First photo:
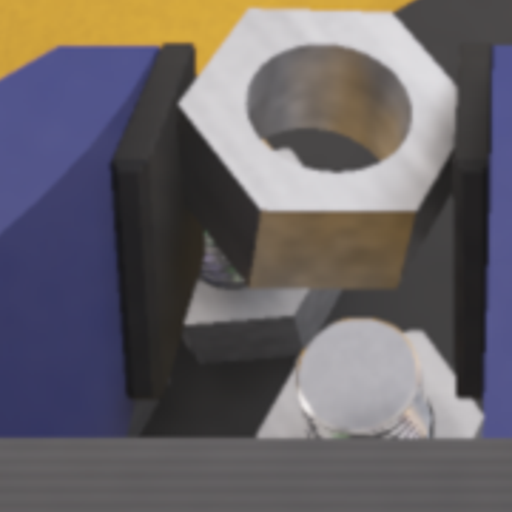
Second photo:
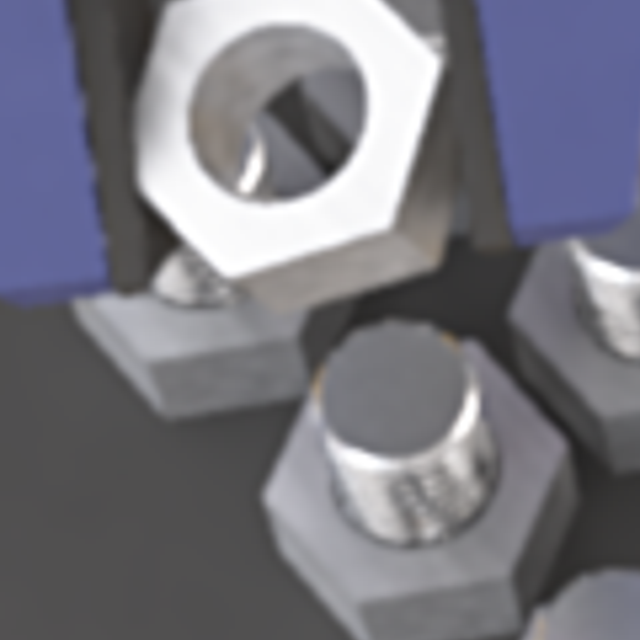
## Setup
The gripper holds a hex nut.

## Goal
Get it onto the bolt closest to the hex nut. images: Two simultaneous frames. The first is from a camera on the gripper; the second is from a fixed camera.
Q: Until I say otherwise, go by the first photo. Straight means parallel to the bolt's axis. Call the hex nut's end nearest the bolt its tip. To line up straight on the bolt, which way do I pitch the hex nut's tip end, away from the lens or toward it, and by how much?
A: Away from the lens, 7°
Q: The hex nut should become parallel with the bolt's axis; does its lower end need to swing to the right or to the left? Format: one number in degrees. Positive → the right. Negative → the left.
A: +15
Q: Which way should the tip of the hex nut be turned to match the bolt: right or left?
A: Right
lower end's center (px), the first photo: (313,190)
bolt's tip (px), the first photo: (357,373)
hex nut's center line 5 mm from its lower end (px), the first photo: (325,129)
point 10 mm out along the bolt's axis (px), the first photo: (340,303)
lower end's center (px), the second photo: (330,157)
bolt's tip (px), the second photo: (394,393)
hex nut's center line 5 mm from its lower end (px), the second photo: (292,125)
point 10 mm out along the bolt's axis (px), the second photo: (369,297)
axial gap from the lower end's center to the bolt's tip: 23.7 mm
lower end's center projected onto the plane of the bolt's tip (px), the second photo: (394,394)
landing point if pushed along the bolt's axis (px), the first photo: (358,372)
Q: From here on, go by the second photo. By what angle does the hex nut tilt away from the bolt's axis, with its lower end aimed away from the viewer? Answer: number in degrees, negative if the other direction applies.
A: +8
